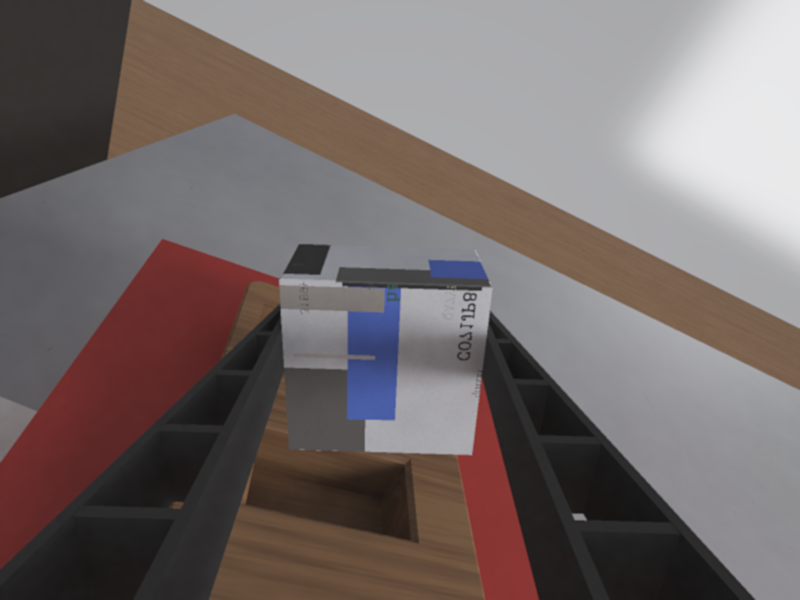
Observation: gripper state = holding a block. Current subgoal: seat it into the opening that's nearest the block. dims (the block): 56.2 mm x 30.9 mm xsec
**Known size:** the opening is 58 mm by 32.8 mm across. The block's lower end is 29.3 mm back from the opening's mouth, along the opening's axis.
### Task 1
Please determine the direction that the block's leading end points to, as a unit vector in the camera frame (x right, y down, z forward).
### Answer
[-0.03, 0.91, 0.41]
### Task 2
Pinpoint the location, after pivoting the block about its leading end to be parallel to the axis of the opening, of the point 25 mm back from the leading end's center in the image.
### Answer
[413, 368]
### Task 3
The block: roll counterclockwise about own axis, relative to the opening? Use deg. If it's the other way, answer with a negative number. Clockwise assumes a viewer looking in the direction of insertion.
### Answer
-5
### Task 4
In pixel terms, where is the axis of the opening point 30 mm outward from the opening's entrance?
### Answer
[368, 422]
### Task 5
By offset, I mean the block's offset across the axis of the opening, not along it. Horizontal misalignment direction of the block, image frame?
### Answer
right
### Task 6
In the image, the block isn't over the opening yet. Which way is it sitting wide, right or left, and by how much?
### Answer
Right, 3.7 mm
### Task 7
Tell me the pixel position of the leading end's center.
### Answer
[381, 422]
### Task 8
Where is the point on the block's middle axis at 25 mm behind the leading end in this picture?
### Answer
[383, 356]
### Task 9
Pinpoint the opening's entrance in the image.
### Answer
[335, 478]
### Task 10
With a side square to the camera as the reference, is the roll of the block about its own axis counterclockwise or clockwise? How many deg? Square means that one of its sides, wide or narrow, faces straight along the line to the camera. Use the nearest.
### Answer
0°
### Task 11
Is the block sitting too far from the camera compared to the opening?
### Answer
Yes
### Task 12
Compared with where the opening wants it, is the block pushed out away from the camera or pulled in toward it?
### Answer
Pushed out
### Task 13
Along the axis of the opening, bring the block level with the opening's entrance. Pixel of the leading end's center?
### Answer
[349, 476]
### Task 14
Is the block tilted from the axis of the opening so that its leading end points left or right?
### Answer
Right
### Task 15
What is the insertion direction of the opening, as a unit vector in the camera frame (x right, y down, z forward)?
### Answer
[-0.40, 0.77, 0.49]
